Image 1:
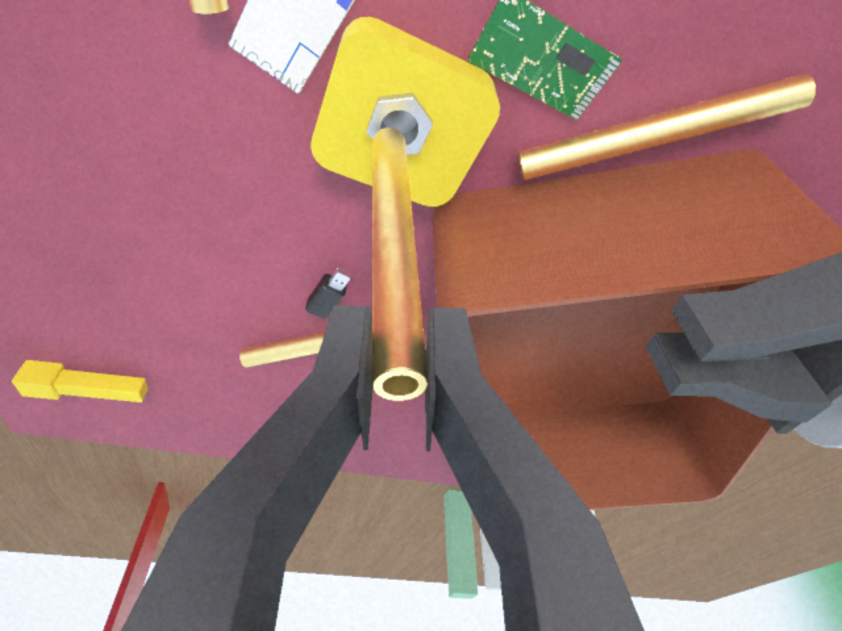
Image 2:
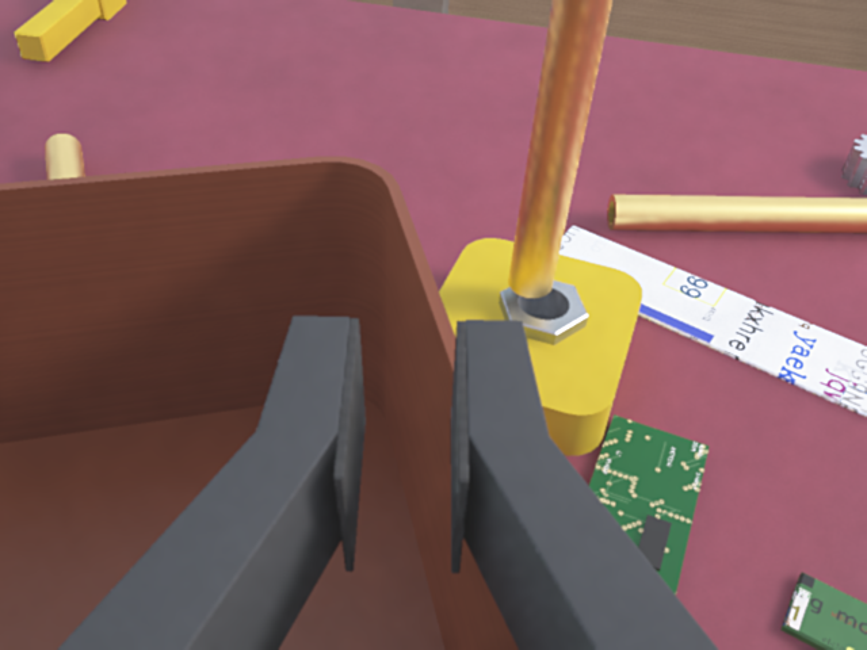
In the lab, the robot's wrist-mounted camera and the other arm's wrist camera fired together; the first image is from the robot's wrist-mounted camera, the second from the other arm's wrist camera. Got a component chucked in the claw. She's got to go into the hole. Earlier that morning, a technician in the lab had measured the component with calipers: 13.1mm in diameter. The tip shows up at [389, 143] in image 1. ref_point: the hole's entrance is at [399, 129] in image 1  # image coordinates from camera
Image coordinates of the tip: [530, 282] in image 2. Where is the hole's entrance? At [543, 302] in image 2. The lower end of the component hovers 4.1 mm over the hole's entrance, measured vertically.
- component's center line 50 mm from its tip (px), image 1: [392, 218]
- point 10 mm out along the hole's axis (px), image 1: [399, 141]
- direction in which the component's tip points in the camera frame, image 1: [-0.06, -0.73, 0.68]
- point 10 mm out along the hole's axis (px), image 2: [548, 276]
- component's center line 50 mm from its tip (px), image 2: [557, 136]
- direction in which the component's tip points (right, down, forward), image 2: [-0.05, 0.70, 0.72]
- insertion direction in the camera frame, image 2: [-0.04, 0.73, 0.68]
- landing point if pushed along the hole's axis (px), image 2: [528, 293]
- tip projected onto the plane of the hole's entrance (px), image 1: [389, 138]
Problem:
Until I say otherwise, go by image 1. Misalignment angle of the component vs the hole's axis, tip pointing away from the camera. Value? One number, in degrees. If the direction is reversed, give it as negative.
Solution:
0
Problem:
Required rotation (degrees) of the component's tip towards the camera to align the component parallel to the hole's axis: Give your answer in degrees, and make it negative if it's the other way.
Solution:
0
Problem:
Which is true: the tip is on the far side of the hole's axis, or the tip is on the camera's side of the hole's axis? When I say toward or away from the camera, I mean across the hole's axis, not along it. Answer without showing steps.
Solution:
far side
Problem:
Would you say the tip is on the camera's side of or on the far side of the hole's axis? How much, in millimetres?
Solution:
far side, 4.3 mm
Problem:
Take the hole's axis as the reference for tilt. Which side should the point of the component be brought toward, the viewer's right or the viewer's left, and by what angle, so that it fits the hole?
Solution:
The viewer's right, 3°
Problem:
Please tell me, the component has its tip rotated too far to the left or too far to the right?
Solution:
Too far to the left.
